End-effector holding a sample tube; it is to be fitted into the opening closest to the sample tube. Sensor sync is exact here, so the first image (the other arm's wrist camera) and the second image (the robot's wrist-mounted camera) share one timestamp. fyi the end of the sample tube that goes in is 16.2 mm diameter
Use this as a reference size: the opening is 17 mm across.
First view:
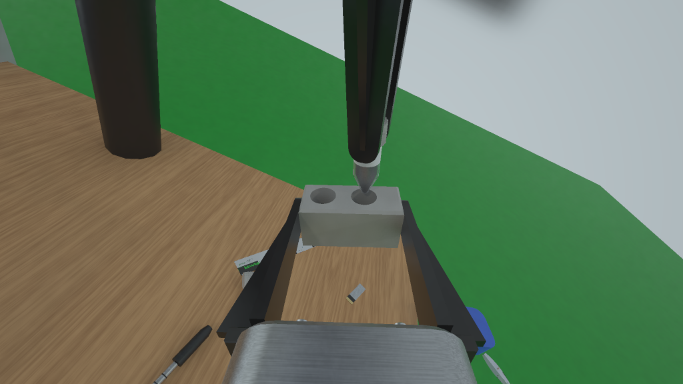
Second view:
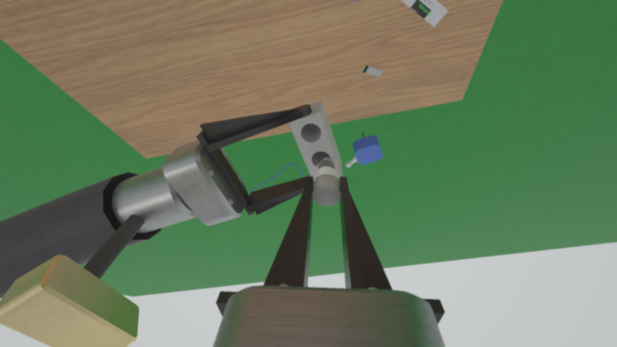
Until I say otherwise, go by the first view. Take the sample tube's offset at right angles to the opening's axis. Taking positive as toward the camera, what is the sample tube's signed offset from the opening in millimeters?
-4.6 mm
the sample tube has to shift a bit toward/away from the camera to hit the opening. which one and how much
toward, 4.6 mm
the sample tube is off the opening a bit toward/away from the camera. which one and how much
away, 4.6 mm
